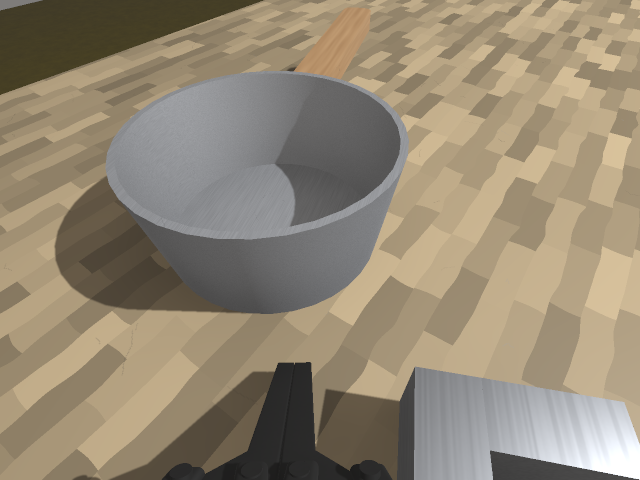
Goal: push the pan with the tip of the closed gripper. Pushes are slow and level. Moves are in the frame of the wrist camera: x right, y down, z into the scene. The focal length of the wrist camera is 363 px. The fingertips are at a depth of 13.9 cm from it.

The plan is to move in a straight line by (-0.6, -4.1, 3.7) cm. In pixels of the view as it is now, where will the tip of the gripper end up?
(287, 269)

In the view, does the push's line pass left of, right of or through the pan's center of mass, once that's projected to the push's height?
Through it

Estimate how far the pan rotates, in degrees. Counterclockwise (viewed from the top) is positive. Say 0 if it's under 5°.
0
